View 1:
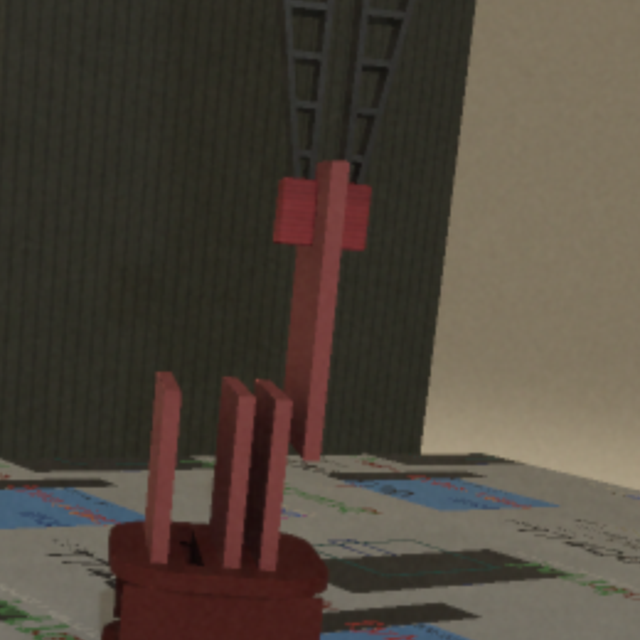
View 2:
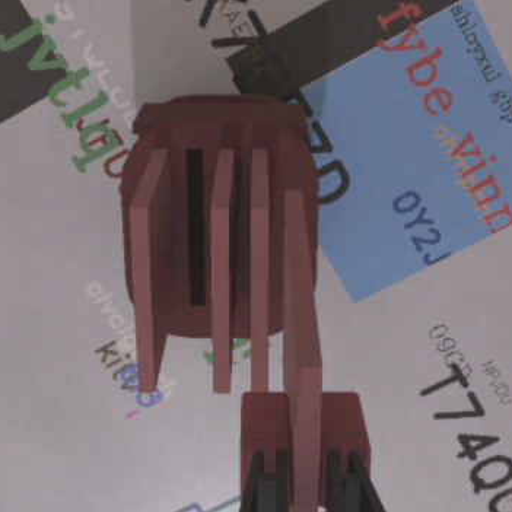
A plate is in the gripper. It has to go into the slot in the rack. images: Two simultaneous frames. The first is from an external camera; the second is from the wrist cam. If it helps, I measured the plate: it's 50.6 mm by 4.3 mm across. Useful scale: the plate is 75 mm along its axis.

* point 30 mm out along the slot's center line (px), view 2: [187, 275]
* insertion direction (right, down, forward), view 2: [0.01, -0.27, 0.96]
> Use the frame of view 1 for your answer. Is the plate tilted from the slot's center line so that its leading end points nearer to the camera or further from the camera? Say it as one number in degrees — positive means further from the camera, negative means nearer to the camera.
1.4
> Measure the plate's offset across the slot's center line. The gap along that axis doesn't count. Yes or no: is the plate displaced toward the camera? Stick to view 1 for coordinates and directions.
No
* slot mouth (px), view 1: [189, 545]
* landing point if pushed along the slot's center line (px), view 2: [287, 232]
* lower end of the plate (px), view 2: [291, 279]
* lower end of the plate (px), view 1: [298, 445]
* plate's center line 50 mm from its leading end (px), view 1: [316, 259]
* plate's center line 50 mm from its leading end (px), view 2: [299, 401]
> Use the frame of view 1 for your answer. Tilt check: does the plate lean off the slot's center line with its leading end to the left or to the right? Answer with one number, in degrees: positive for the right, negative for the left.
0.4
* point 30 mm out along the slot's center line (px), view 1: [198, 438]
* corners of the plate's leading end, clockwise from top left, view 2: [284, 190], [301, 190], [298, 362], [282, 362]
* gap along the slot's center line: 30.3 mm
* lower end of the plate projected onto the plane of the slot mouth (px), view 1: [287, 552]
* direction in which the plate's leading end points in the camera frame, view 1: [-0.08, 0.96, 0.26]
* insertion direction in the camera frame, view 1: [-0.09, 0.97, 0.23]
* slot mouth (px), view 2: [195, 229]
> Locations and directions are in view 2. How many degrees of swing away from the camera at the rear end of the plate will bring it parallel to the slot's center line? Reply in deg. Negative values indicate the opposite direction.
-1.4
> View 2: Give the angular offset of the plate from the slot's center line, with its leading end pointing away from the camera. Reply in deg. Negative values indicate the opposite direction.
-1.4
